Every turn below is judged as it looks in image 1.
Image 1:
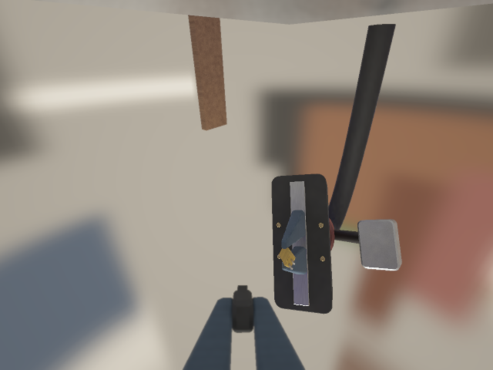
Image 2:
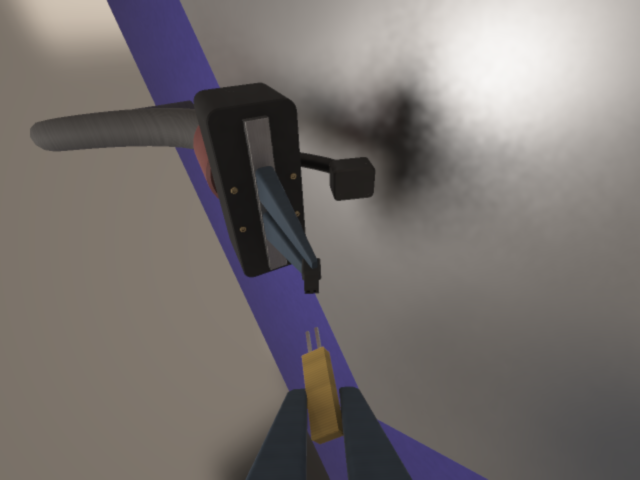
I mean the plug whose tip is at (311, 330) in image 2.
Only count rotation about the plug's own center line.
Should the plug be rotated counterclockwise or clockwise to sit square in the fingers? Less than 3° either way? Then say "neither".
counterclockwise
